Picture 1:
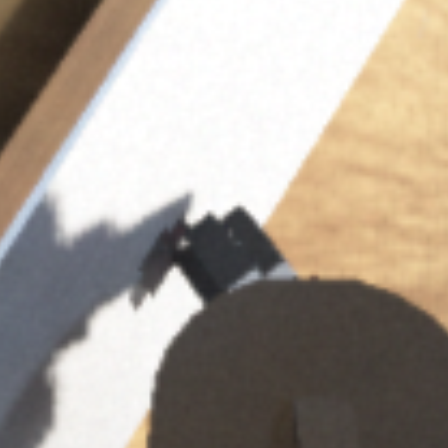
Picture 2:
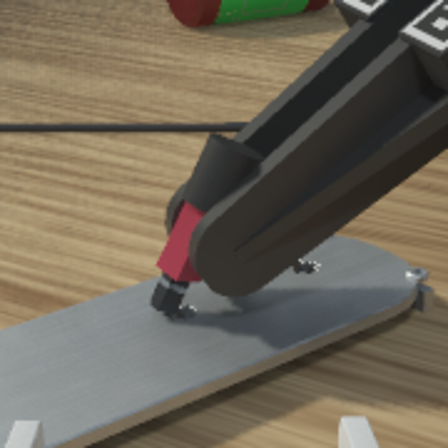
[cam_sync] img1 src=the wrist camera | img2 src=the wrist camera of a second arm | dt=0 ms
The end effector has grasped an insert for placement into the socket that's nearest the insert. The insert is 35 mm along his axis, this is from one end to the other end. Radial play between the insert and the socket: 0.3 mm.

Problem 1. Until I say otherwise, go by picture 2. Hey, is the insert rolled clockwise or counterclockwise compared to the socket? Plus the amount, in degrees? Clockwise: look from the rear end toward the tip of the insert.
Counterclockwise, 8.3 degrees

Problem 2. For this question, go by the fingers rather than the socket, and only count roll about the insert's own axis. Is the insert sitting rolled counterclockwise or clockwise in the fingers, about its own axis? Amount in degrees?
Counterclockwise, 28.1 degrees

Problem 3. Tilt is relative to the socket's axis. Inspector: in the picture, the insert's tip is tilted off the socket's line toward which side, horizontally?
Left

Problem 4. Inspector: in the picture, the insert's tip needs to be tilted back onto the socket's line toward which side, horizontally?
Right

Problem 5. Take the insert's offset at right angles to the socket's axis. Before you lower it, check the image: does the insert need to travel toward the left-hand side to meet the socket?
No

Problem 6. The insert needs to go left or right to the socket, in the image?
Right

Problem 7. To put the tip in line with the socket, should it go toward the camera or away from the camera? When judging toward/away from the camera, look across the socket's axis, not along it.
Away

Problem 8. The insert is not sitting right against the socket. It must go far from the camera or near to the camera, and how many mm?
Far from the camera, by 0.7 mm.

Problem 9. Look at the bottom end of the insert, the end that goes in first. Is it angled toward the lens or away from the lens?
toward

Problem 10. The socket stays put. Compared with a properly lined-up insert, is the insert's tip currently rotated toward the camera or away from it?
The tip is rotated 8.2° toward the camera.
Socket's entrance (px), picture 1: [159, 263]
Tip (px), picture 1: [210, 235]
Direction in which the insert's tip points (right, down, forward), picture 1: [-0.47, -0.68, 0.56]
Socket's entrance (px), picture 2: [180, 312]
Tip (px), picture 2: [162, 308]
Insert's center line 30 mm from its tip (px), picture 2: [225, 172]
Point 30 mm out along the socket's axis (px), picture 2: [177, 169]
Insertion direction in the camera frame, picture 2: [0.01, 0.87, 0.49]
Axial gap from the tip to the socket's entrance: 1.4 mm
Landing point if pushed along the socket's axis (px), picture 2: [162, 314]
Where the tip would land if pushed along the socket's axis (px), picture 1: [191, 225]

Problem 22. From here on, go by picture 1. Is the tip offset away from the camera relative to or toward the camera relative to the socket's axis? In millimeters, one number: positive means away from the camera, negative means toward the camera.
2.3

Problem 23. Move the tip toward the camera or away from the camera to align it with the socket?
Toward
